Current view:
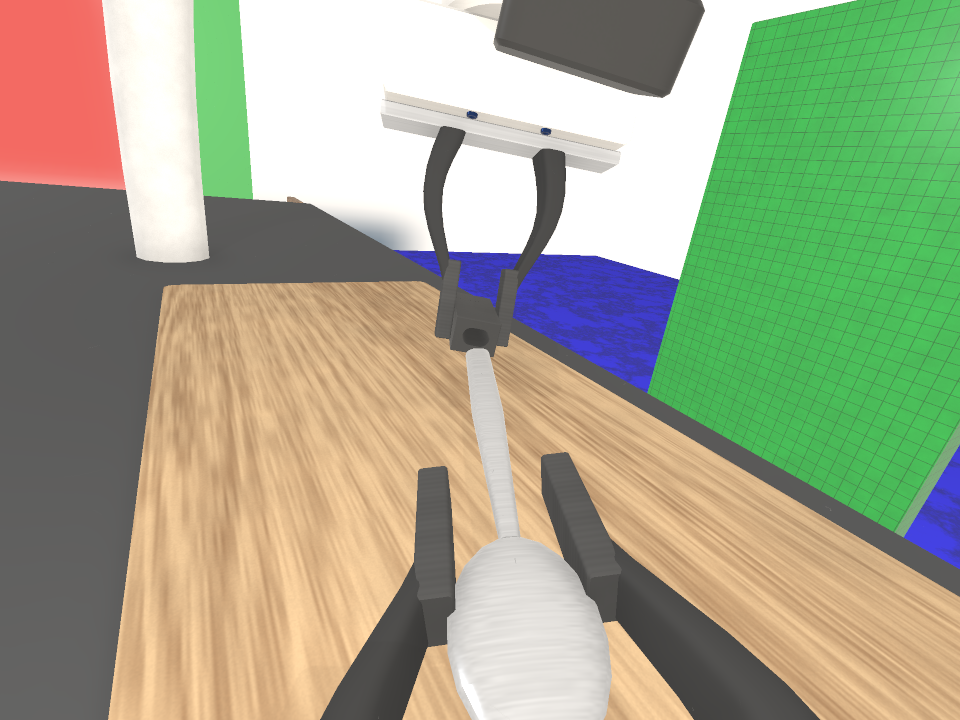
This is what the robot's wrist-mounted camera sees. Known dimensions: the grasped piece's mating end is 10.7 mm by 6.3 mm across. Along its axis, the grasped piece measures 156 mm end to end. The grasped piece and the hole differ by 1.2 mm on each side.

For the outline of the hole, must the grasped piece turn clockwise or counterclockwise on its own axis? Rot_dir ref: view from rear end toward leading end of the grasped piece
clockwise

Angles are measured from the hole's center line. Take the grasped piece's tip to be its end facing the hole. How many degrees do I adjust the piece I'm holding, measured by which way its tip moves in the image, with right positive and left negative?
-1.5°

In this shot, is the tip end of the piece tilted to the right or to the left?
It's tilted to the right.

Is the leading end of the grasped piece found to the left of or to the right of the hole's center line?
left

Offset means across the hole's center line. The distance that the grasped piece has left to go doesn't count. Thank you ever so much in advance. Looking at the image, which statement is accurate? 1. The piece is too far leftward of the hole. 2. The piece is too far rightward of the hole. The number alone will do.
1

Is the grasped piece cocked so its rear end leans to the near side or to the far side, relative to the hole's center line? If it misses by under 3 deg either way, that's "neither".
neither

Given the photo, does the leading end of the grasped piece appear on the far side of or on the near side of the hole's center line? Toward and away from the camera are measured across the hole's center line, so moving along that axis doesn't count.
far side

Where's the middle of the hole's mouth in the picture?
[475, 337]

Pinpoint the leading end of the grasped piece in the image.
[477, 352]

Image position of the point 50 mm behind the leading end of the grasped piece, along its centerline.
[485, 403]

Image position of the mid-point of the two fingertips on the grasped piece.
[495, 480]

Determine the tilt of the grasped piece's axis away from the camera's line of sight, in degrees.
21.4 deg

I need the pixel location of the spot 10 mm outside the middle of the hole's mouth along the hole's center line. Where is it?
[477, 344]

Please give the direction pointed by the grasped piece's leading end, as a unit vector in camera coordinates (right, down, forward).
[-0.07, -0.38, 0.92]

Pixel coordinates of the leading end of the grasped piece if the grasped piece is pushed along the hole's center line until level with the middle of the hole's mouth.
[474, 342]

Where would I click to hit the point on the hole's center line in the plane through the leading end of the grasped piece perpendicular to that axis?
[478, 346]

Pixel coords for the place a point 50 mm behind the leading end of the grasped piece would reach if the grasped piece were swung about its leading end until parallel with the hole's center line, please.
[489, 403]
